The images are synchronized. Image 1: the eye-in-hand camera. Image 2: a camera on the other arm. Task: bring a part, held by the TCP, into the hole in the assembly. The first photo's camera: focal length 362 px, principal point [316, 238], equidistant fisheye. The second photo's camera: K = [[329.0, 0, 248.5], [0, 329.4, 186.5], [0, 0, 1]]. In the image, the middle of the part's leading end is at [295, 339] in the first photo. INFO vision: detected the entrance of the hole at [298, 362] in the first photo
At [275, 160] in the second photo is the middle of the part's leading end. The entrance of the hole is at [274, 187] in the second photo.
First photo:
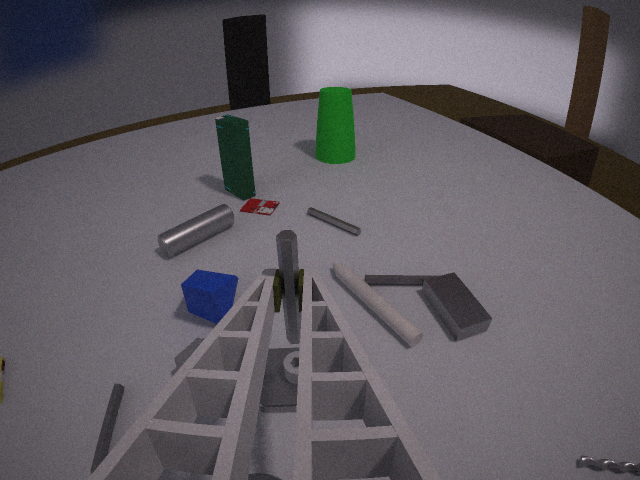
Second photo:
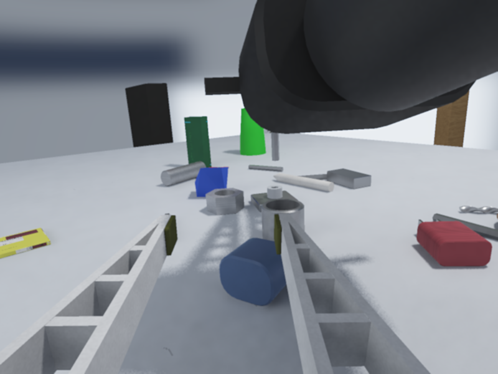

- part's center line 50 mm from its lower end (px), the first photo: [287, 249]
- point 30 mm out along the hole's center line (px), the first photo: [294, 324]
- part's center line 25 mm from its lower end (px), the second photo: [274, 134]
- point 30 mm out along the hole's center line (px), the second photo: [273, 157]
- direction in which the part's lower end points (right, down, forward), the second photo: [0.05, 0.96, 0.26]
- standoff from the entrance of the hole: 28.3 mm
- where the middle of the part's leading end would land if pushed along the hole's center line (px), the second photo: [276, 188]
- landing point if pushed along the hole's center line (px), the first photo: [298, 373]
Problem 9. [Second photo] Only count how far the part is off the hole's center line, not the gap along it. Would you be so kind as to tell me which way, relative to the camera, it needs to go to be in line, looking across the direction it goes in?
Away from the camera
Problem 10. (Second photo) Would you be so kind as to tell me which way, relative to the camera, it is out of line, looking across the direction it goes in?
Toward the camera
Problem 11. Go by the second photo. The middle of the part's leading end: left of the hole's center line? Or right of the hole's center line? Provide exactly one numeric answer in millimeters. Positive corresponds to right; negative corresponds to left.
+2.0
